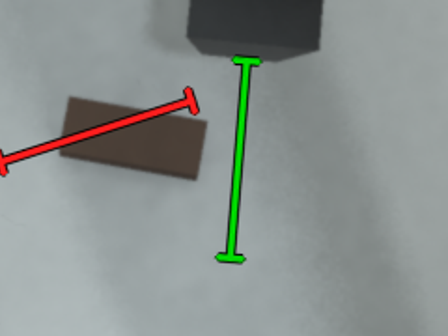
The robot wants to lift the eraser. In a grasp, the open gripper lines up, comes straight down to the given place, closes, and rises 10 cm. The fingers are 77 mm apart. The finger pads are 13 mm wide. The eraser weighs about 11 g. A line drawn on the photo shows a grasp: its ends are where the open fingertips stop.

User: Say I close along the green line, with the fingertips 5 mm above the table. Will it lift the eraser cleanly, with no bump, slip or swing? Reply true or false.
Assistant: false
